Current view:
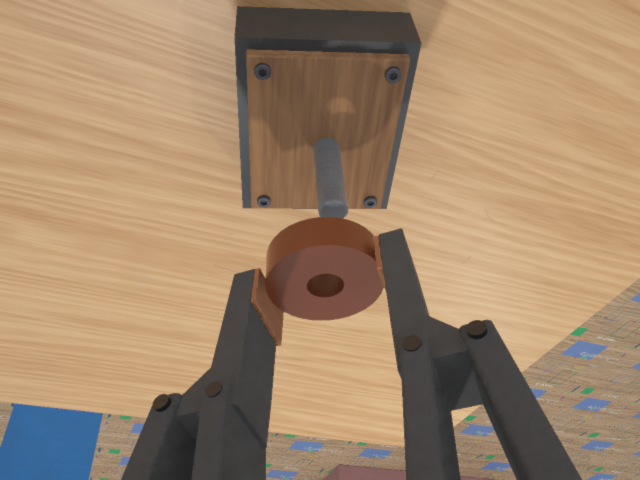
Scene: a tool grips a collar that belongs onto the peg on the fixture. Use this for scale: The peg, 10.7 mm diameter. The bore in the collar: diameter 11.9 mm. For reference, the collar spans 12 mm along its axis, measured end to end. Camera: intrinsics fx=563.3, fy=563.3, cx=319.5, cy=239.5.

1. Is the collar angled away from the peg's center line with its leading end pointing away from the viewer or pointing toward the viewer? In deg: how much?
away, 0.7°
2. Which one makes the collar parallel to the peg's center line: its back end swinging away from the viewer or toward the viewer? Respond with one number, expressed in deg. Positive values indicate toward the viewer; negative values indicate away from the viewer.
-0.7
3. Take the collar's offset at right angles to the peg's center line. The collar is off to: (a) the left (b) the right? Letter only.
a
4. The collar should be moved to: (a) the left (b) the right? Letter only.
b
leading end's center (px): (323, 257)
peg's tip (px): (333, 212)
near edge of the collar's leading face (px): (318, 216)
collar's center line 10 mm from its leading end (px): (325, 280)
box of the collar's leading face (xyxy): [266, 216, 380, 292]
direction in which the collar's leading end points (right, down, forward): [-0.05, -0.72, 0.69]
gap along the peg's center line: 19.6 mm
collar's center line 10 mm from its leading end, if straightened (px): (325, 280)
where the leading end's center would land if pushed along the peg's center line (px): (319, 215)
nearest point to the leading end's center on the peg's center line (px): (338, 254)
